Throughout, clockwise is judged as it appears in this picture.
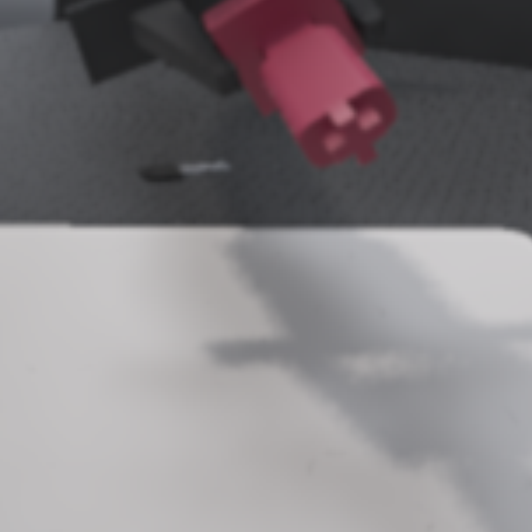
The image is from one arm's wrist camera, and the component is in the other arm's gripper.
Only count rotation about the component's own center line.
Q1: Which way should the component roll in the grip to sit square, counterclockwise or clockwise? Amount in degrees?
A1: 15.8° clockwise
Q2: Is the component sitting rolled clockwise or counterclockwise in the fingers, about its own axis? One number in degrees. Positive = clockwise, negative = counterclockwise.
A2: -15.8
